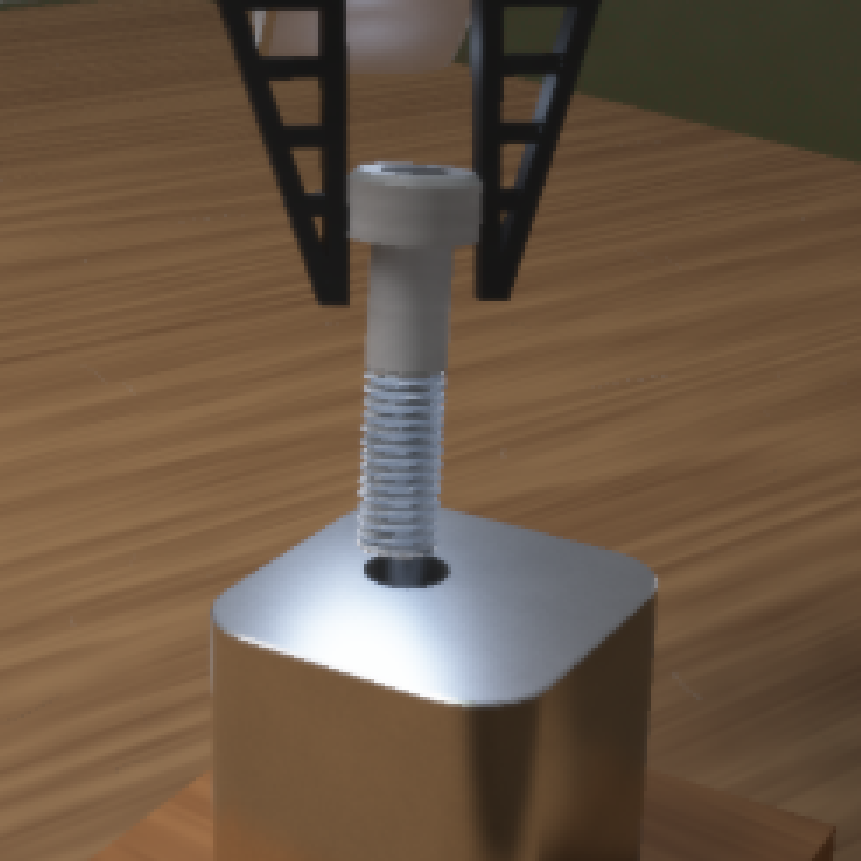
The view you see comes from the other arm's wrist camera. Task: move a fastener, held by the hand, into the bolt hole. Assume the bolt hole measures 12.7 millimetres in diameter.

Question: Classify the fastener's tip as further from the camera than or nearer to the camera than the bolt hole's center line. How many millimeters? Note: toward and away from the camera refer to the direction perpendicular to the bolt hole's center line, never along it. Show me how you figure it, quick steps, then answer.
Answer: Bottom at (397,546), bolt hole at (406,569)
Gap along the axis ≈ 4.1 mm
Pushed straight in, it lands at (396,571)
Its miss has a component of 2.4 px nearer to the camera
Scale that way ≈ 2.95 px/mm
Offset = 2.4 / 2.95 = 0.8 mm
=> nearer, 0.8 mm
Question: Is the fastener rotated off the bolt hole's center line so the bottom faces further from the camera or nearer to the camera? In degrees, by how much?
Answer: nearer, 7 degrees
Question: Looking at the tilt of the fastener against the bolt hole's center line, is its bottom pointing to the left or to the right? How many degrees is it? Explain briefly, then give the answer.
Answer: Bottom at (397,546)
50 mm back along its center line: (414,201)
If it were straight, that would be at (403,209)
The difference has a component of 10.4 px to the right
At about 7.28 px/mm, that's 10.4 / 7.28 = 1.4 mm
Its tail end leans asin(1.4 / 50) = 2° that way, so its bottom points to the left
=> left, 2 degrees
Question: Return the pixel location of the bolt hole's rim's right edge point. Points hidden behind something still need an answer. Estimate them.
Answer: (450,570)
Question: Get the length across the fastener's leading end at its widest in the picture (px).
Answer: 79 px
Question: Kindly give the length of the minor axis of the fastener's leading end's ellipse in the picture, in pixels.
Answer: 23 px
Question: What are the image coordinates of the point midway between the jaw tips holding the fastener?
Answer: (413,301)
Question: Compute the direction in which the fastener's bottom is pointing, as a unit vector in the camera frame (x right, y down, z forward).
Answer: [-0.05, 0.98, 0.20]
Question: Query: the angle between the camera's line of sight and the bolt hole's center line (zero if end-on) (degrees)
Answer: 65 degrees
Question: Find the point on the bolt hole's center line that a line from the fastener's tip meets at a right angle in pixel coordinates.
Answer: (407,544)
